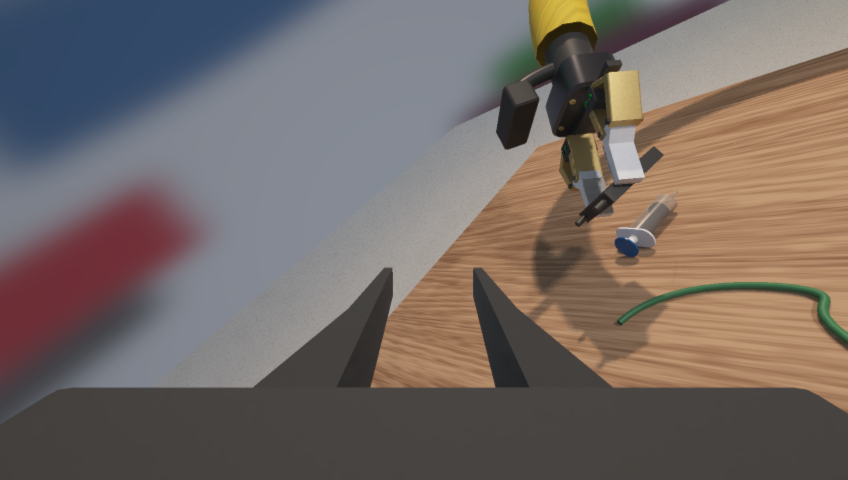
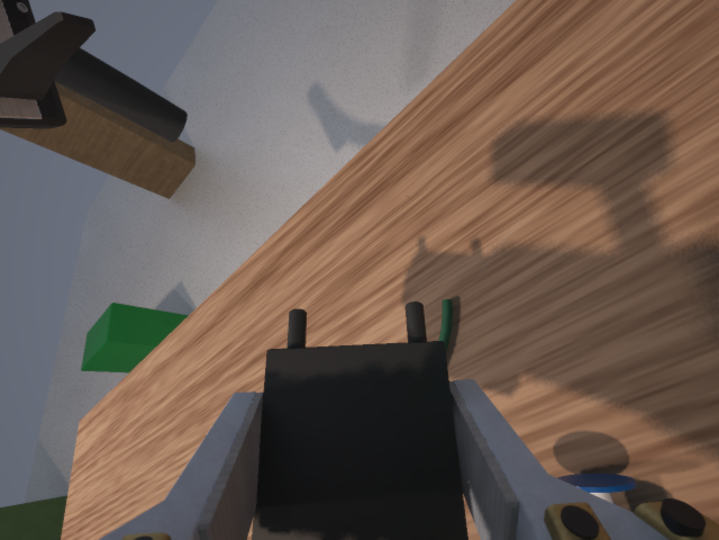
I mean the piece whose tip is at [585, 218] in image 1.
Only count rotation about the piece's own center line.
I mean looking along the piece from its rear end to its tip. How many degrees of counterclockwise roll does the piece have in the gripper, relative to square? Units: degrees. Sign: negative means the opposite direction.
8
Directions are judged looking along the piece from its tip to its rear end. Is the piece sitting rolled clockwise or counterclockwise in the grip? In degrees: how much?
8 deg clockwise
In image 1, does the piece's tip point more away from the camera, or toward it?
Toward
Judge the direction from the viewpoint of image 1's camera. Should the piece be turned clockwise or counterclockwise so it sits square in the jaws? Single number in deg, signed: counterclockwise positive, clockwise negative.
8
